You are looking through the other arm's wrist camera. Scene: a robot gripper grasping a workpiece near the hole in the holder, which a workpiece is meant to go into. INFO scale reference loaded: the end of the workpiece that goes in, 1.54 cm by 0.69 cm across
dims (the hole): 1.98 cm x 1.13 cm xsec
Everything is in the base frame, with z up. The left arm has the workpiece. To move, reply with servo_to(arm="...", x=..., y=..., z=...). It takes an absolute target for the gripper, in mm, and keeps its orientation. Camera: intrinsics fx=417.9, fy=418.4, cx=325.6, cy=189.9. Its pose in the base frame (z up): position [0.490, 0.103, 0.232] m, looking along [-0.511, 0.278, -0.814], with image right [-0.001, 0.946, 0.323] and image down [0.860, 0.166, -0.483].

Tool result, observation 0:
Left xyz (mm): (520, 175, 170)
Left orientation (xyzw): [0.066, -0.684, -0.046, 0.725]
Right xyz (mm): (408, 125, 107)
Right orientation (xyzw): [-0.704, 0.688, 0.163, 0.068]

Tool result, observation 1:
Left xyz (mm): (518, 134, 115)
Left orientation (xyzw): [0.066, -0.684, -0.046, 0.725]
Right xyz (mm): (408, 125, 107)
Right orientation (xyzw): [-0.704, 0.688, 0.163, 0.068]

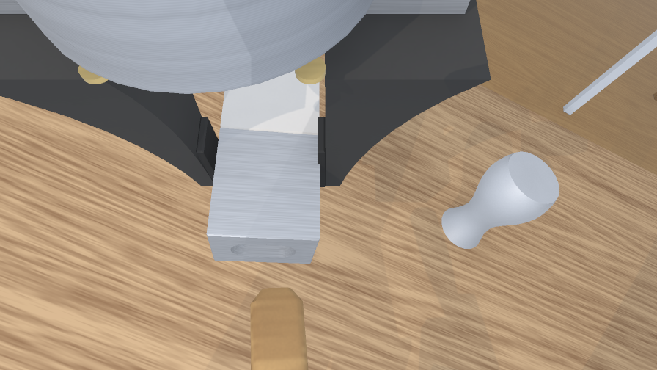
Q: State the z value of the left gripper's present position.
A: 115 mm

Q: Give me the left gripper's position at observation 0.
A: (520, 175, 170)

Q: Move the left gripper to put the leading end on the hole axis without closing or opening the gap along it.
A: servo_to(arm="left", x=518, y=129, z=116)

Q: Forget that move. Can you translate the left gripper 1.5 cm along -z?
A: servo_to(arm="left", x=518, y=134, z=100)
